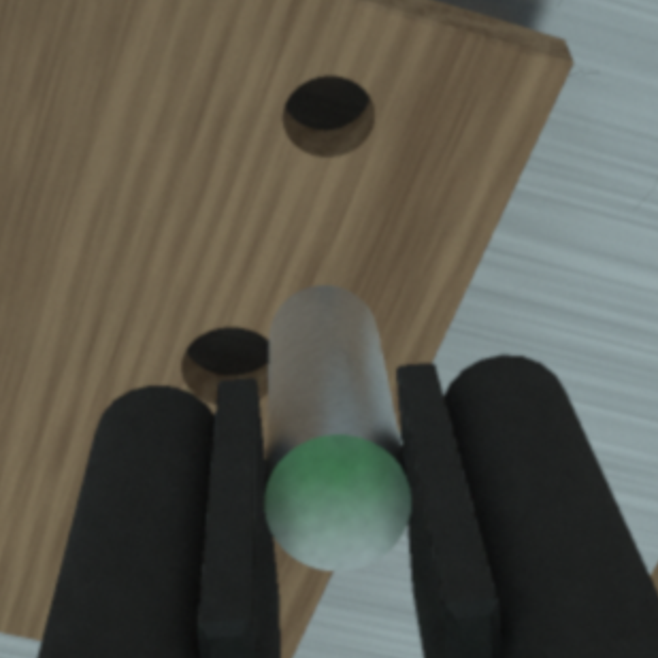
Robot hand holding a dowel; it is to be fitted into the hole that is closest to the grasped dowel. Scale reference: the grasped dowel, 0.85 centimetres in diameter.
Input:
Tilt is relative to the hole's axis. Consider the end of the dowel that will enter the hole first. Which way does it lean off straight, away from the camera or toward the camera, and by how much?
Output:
Away from the camera, 19°

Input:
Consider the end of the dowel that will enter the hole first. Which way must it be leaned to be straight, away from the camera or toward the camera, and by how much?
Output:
Toward the camera, 19°

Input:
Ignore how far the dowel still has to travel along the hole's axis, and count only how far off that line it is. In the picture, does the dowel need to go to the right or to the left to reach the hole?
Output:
It needs to go to the right.

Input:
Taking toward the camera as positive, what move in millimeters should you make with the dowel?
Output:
-2.4 mm

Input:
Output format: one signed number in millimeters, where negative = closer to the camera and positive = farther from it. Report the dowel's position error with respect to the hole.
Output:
-2.4

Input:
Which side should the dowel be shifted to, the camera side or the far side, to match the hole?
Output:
The far side, 2.4 mm.
